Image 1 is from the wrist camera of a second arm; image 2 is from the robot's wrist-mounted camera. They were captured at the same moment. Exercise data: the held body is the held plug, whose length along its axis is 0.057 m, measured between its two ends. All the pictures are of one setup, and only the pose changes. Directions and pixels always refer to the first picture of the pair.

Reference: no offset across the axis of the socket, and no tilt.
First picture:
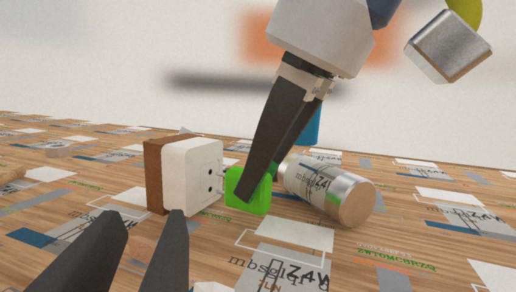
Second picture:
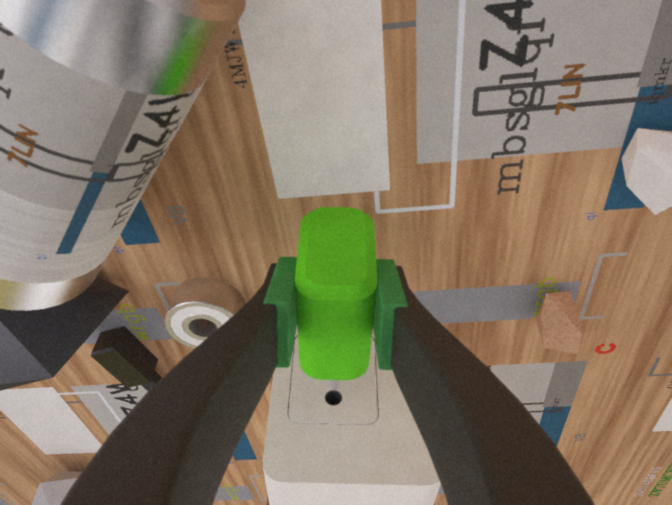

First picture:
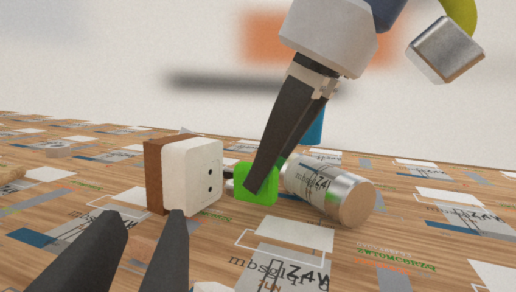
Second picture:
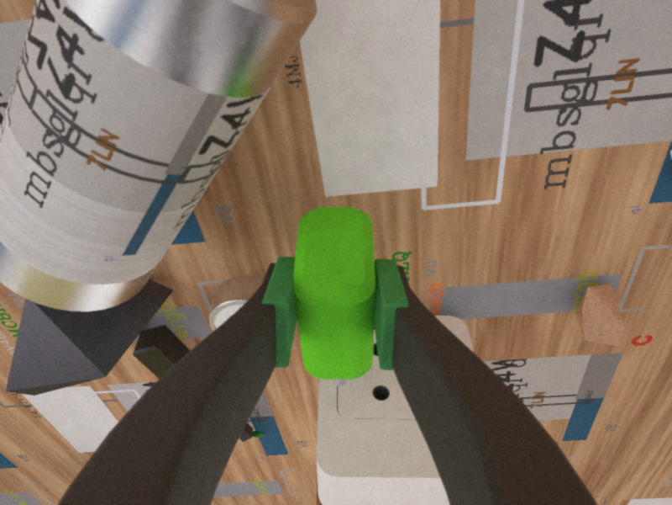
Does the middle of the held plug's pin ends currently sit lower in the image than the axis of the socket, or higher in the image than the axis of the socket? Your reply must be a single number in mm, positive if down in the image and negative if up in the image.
-6.6
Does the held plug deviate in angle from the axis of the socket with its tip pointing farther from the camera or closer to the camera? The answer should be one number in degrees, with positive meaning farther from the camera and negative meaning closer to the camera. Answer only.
-1
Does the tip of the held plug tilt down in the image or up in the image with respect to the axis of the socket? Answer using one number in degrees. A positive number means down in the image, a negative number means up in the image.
3
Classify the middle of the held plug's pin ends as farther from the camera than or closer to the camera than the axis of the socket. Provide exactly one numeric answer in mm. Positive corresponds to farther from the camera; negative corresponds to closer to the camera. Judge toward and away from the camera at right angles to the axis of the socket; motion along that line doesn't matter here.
13.3

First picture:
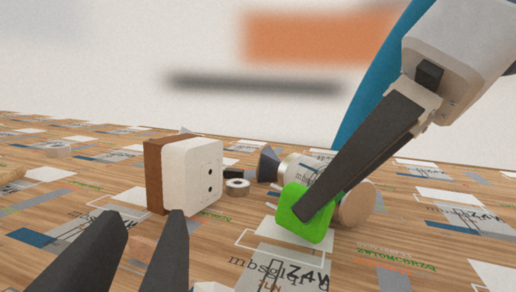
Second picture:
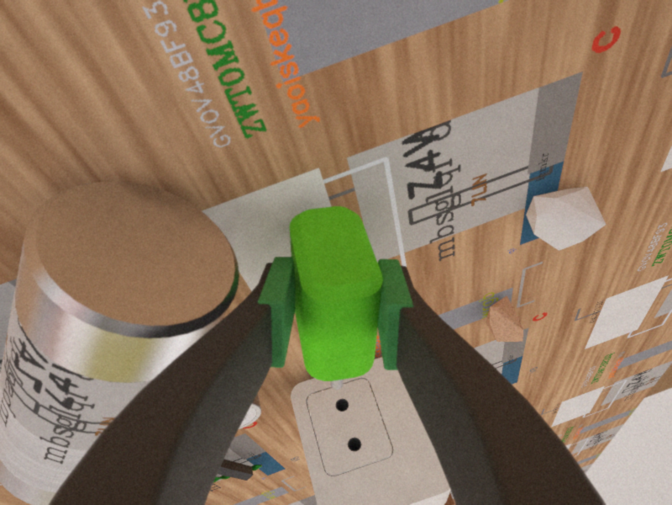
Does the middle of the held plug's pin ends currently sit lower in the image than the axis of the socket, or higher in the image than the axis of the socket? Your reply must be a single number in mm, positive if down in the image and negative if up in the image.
-0.7
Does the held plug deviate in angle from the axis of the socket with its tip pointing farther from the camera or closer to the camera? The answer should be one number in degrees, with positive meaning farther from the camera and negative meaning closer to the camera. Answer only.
4
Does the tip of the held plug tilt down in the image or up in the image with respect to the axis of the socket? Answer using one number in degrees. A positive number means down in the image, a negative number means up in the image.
-11
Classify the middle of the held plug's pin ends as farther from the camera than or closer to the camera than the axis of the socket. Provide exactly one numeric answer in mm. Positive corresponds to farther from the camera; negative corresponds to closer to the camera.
1.8

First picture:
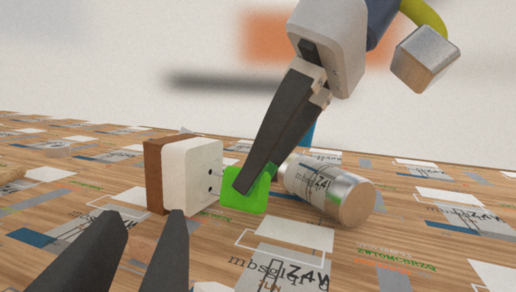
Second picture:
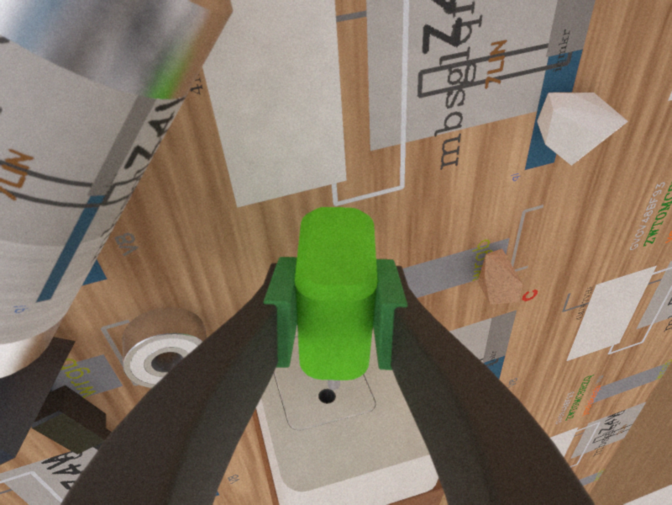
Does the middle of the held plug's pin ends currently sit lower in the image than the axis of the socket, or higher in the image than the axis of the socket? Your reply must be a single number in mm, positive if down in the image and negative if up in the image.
1.4
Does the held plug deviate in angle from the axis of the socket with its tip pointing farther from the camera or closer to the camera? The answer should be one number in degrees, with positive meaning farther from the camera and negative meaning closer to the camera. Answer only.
-2
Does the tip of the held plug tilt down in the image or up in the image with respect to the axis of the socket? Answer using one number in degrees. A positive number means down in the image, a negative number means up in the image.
2
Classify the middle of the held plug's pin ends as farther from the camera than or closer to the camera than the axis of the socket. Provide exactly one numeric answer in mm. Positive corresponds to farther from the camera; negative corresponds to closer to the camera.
-5.0
